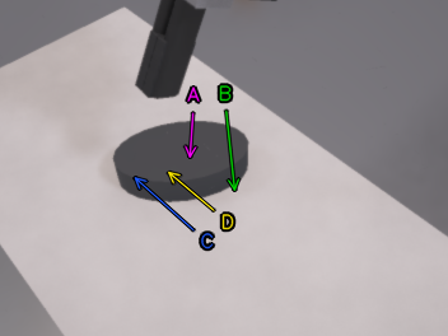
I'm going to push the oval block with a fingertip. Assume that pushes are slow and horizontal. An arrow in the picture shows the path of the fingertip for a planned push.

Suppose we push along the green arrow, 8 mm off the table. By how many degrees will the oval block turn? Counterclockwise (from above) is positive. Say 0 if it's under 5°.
-50
